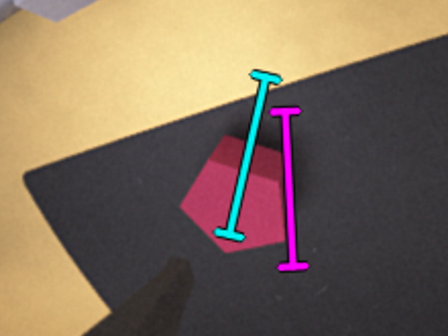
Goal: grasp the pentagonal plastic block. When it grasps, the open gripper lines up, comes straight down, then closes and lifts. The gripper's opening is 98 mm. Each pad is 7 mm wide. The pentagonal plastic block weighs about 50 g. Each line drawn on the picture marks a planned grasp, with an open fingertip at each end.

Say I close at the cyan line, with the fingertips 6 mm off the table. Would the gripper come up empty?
No.
